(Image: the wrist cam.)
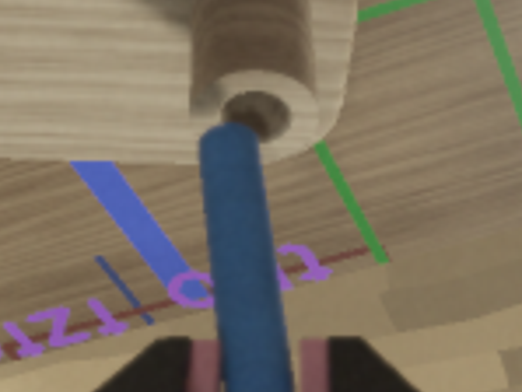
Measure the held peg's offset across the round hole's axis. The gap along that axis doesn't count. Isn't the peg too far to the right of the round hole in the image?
No
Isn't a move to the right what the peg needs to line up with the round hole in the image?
Yes
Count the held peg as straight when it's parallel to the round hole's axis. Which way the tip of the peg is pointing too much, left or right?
It points too much to the left.
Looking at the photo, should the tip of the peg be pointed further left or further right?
It should be pointed further right.
